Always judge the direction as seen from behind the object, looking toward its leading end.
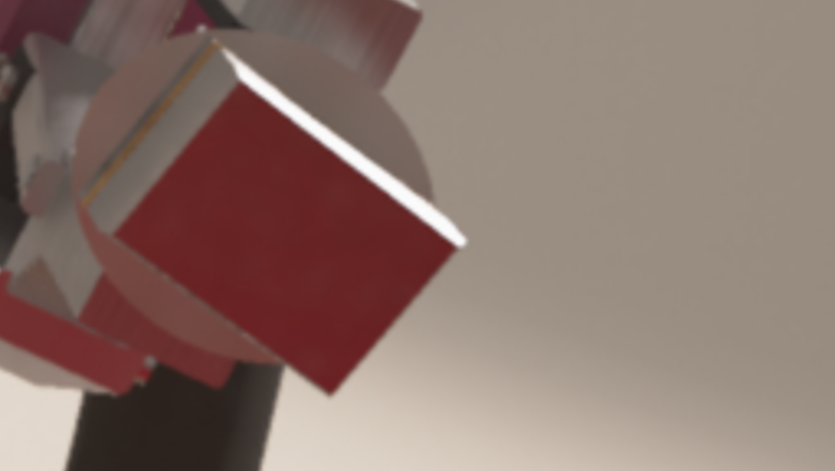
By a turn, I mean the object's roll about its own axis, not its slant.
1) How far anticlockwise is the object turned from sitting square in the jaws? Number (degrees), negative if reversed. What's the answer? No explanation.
12
